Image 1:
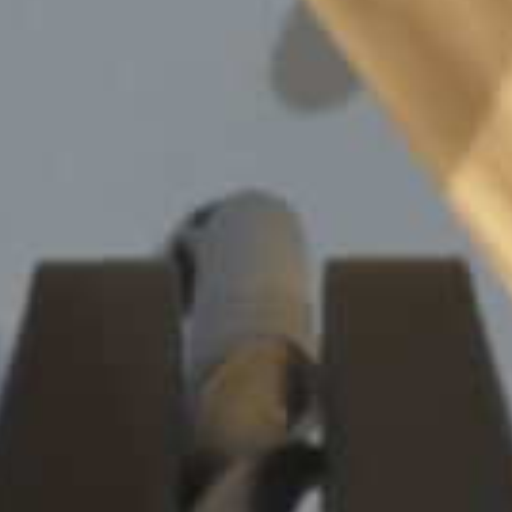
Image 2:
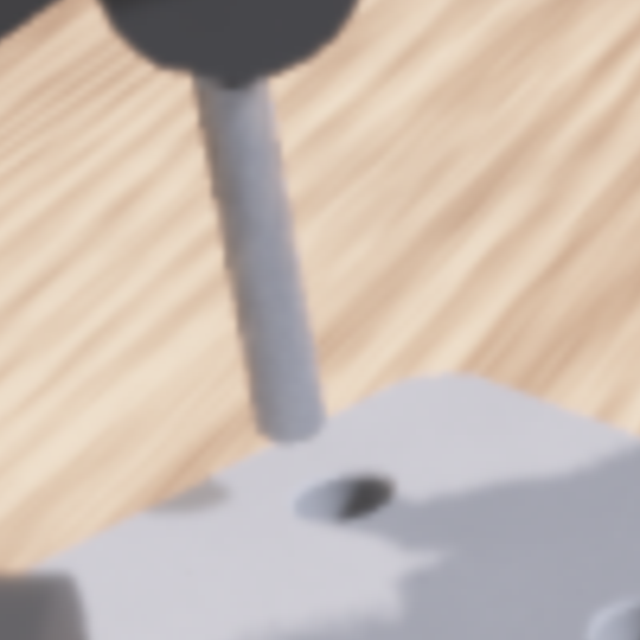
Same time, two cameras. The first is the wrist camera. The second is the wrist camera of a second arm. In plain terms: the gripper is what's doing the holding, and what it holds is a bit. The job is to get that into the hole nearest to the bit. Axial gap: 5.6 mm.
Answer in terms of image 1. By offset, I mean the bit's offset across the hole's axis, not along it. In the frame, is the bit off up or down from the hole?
up
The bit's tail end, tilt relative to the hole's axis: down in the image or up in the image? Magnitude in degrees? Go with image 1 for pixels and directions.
1° down
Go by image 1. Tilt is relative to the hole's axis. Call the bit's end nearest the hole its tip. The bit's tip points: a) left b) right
b
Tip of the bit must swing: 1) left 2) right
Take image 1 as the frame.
1
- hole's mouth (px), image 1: (240,264)
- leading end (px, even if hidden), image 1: (252,238)
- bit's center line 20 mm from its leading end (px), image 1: (253,348)
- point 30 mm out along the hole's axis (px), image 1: (324,437)
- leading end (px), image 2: (292,428)
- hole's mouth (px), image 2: (342,495)
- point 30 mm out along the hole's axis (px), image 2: (265,82)
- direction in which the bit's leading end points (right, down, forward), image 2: [0.13, 0.89, 0.45]
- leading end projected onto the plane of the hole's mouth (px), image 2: (306,501)
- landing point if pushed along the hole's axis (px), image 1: (240,216)
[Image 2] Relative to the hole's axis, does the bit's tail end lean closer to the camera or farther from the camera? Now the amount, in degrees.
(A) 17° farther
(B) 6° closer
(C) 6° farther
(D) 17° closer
B
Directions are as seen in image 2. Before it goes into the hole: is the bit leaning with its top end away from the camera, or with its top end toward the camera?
toward
